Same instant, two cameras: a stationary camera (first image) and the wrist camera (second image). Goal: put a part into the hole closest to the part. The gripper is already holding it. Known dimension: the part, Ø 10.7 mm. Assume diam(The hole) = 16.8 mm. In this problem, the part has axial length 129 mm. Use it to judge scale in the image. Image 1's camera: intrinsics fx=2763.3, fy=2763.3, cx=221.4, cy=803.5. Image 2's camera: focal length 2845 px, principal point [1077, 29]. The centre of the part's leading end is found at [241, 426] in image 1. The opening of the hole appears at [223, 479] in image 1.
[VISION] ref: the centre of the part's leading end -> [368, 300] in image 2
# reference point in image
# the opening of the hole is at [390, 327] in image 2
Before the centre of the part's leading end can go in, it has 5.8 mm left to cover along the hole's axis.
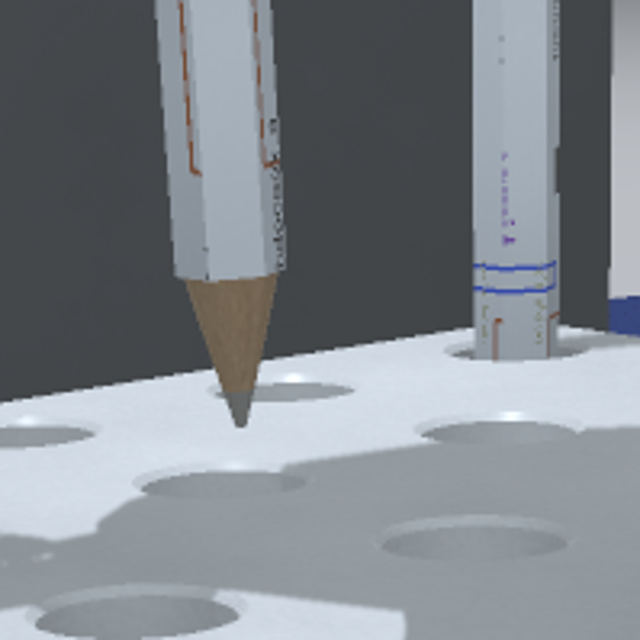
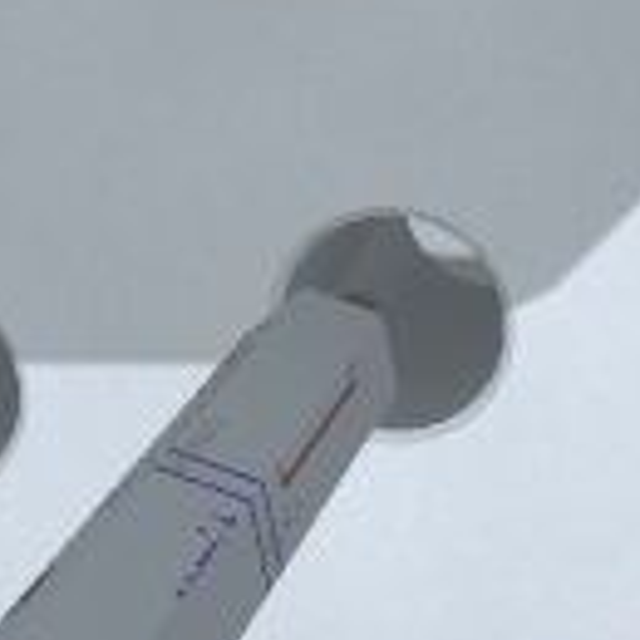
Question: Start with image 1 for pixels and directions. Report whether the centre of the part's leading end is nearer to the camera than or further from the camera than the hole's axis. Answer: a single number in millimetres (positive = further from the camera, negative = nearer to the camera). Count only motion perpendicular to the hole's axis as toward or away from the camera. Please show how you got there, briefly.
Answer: Image 1: leading end at [241, 426], hole at [223, 479]
Image 2: leading end at [368, 300], hole at [390, 327]
Let g be the gap along the axis, d the offset away from image 1's camera, and s the offset to the right in image 1
s ≈ 1.9 mm
In image 1 it looks 5.1 mm out along the axis: 0.98 g + 0.2 d = 5.1
In image 2 it looks -0.5 mm out along the axis: 0.36 g + 0.91 d + 0.17 s = -0.5
Solving: g = 5.9 mm, d = -3.2 mm
Answer: -3.2
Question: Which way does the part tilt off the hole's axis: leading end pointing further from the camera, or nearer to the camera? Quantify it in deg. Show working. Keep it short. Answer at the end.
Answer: If it were straight, the part would be seen about 79° from end-on
It's seen about 79° from end-on
Its back end leans 79 - 79 = 0°
Answer: 0°
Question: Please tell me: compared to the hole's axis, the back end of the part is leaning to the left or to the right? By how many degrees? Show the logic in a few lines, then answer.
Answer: Leading end at [241, 426]
30 mm back along its center line: [220, 111]
If it were straight, that would be at [230, 110]
The difference has a component of 10.1 px to the left
At about 10.62 px/mm, that's 10.1 / 10.62 = 1.0 mm
Its back end leans asin(1.0 / 30) = 2° that way, so its leading end points to the right
Answer: 2° left
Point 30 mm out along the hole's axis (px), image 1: [212, 171]
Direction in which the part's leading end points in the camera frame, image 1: [0.07, 0.94, 0.33]
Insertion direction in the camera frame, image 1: [0.04, 0.95, 0.31]
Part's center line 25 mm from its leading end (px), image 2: [286, 411]
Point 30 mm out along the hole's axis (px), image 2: [279, 462]
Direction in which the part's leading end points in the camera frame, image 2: [-0.04, -0.19, 0.98]
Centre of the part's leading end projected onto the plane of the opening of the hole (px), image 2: [387, 278]
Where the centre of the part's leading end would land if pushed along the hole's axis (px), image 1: [243, 485]
